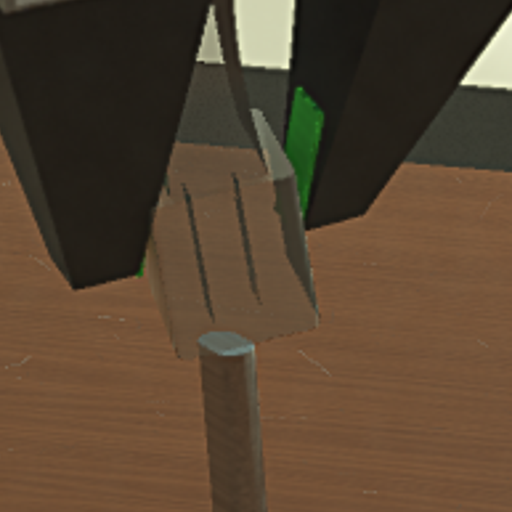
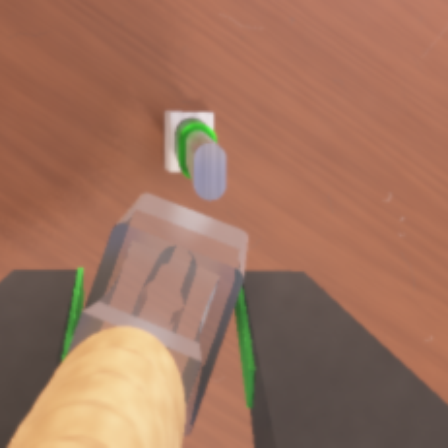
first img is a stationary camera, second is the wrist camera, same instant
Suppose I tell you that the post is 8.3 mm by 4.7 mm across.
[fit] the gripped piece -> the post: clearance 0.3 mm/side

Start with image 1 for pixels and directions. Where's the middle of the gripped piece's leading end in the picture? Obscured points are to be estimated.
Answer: (233, 306)
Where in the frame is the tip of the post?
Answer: (226, 343)
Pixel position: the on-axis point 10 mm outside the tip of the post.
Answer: (219, 260)
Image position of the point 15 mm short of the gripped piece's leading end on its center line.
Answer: (209, 180)
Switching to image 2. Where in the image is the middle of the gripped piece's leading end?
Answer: (171, 279)
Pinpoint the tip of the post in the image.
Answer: (210, 171)
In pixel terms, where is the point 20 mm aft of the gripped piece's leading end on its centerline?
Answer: (147, 336)
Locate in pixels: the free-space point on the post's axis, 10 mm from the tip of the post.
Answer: (214, 179)
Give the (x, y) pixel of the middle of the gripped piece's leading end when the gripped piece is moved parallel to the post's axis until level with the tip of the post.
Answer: (171, 263)
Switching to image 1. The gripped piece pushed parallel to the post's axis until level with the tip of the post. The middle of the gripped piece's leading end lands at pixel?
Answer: (240, 389)
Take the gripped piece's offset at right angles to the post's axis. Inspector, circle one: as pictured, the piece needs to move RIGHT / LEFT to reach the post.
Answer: Left
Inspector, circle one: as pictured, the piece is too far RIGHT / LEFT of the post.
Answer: Right
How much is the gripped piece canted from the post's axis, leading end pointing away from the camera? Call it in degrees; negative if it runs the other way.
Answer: 7
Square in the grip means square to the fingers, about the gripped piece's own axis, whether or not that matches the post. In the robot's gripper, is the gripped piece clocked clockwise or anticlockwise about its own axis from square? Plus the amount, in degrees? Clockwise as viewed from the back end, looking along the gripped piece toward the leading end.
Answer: 19 deg clockwise
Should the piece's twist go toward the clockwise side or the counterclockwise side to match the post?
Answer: counterclockwise
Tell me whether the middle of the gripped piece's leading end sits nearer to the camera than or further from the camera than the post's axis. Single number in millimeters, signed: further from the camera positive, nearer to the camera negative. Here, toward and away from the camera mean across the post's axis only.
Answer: -14.1
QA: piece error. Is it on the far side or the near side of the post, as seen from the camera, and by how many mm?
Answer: Near side, 14.1 mm
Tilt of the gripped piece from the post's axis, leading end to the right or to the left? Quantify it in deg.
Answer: 5 deg right
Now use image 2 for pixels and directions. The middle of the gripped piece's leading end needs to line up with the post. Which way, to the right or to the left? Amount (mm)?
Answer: 5.8 mm right
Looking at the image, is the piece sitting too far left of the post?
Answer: Yes
